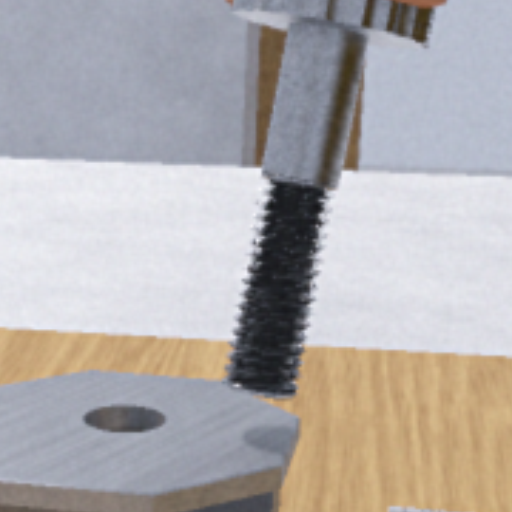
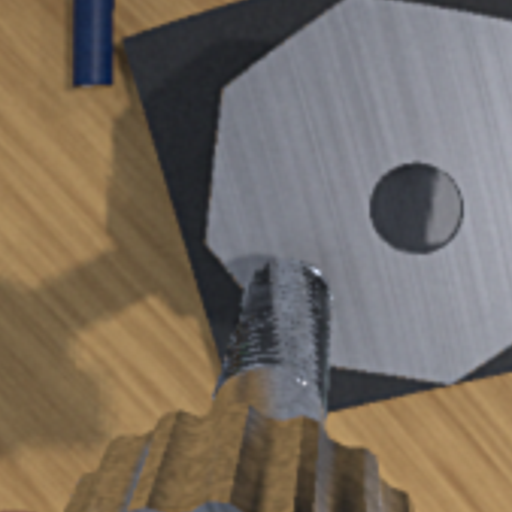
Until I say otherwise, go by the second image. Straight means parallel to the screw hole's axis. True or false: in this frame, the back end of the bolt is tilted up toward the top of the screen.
False
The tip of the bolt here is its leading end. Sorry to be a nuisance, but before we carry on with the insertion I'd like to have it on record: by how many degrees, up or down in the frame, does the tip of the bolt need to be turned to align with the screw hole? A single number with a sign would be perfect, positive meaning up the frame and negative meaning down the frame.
-13°
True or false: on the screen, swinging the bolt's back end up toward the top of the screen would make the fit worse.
False
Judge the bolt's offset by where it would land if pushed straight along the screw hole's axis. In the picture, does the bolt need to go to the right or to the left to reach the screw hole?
It needs to go to the right.
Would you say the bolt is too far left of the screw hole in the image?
Yes
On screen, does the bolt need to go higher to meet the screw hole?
Yes
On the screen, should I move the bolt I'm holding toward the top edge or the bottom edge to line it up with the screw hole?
top
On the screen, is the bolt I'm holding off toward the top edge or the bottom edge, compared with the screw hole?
bottom
